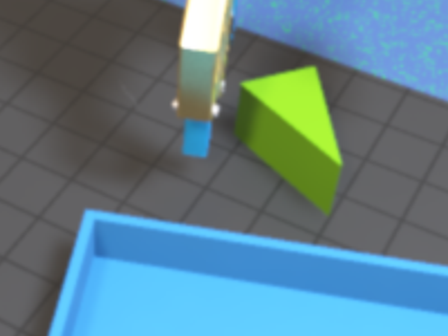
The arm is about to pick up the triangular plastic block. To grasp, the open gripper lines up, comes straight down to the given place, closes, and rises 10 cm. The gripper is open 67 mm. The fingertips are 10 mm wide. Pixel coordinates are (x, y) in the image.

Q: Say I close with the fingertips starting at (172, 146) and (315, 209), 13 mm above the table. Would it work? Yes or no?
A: No
